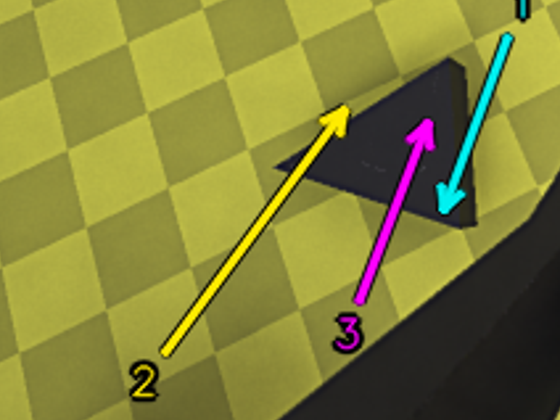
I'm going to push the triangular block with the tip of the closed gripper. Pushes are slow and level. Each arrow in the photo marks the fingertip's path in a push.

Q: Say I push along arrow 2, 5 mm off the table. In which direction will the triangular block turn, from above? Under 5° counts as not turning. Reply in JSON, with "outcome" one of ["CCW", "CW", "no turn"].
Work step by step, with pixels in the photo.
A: The push goes from [165, 352] to [344, 110].
In the photo, it goes mostly up.
The center of mass is at [405, 151]. Projected to the push's height, it's at [410, 151].
The push's line passes left of the center of mass.
Pushing up, left of the center of mass, turns it clockwise.
Answer: {"outcome": "CW"}
